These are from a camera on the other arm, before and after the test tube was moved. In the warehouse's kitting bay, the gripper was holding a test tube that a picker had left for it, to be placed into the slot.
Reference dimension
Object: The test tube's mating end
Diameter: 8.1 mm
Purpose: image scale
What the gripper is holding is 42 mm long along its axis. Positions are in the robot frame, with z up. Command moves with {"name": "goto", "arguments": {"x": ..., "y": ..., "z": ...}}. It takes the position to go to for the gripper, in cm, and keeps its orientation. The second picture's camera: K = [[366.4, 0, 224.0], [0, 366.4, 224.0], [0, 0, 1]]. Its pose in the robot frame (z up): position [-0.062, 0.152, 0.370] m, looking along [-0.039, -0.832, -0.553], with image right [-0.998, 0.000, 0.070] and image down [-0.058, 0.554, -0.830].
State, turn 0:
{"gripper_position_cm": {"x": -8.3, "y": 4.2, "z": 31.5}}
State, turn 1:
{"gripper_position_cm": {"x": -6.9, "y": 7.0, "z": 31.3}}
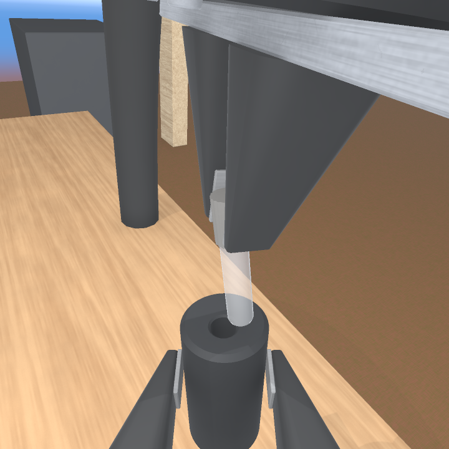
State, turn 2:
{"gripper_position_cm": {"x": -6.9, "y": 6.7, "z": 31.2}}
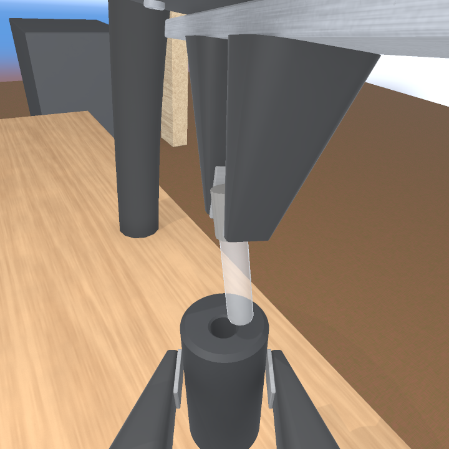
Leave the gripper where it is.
{"name": "goto", "arguments": {"x": -6.9, "y": 6.7, "z": 31.2}}
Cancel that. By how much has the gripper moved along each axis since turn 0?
{"x": 1.4, "y": 2.5, "z": -0.3}
